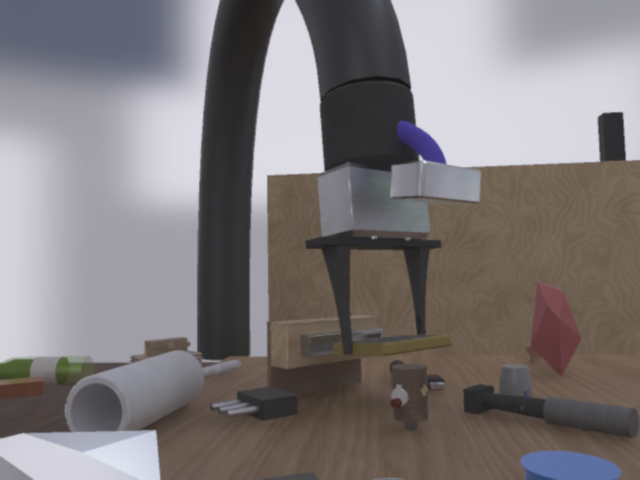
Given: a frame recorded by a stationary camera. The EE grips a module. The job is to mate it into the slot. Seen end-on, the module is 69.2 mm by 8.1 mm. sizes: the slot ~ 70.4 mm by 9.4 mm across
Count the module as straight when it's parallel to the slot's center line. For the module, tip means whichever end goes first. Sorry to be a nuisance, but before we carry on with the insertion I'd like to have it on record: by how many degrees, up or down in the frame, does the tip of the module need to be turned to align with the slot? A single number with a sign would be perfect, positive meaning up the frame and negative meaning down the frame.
+4.1°
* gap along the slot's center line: 21 mm
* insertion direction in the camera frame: [-0.63, 0.07, 0.78]
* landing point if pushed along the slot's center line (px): [348, 342]
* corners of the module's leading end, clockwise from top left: [333, 345], [398, 337], [399, 343], [333, 352]
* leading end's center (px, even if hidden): [367, 344]
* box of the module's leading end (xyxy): [333, 337, 399, 352]
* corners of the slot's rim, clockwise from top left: [313, 340], [380, 332], [381, 344], [313, 352]
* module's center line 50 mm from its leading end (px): [418, 344]
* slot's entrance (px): [348, 342]
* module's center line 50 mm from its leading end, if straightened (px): [419, 350]
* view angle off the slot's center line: 42.2 degrees
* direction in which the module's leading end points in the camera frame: [-0.61, 0.14, 0.78]
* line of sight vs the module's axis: 42.6 degrees
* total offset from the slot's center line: 0 mm
